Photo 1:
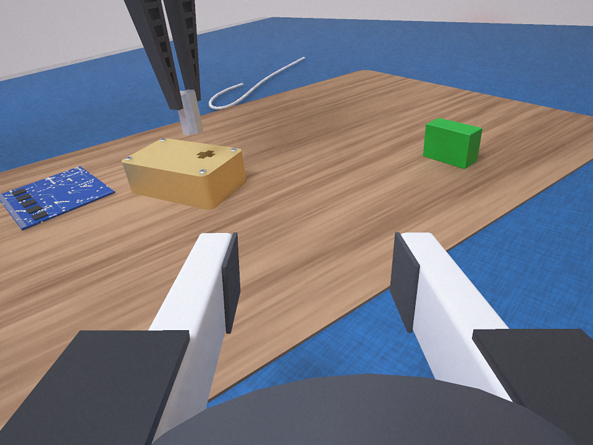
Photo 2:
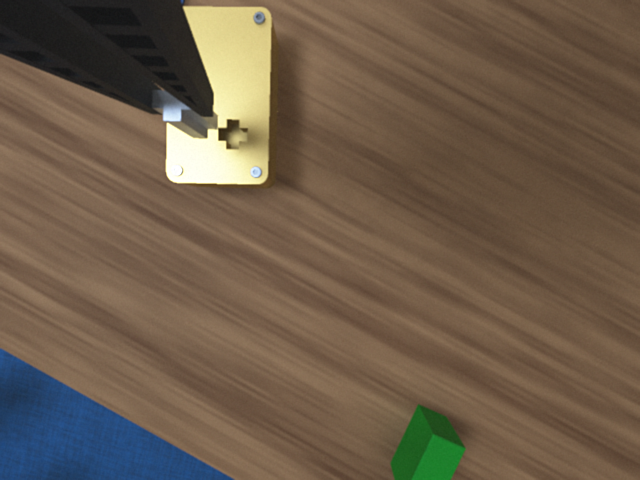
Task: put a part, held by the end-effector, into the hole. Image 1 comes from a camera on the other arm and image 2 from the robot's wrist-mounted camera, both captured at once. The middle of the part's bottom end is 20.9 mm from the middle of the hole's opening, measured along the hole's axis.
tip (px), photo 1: (193, 131)
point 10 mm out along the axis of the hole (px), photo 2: (226, 129)
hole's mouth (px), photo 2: (232, 134)
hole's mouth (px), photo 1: (205, 154)
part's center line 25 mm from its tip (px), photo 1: (185, 96)
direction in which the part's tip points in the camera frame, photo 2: [0.04, -0.04, 1.00]
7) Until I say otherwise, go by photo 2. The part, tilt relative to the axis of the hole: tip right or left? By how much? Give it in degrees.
0 degrees
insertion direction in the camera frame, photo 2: [0.04, -0.04, 1.00]
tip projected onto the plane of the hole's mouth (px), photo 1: (199, 158)
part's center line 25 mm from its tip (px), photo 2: (175, 102)
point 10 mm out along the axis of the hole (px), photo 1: (203, 141)
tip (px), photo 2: (201, 121)
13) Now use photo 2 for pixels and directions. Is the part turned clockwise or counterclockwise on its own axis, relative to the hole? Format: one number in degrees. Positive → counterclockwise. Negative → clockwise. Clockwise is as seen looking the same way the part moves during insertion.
-2
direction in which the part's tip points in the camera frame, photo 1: [0.08, 0.83, 0.55]
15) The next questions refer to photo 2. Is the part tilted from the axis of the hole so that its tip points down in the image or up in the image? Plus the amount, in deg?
0 degrees
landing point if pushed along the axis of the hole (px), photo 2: (216, 133)
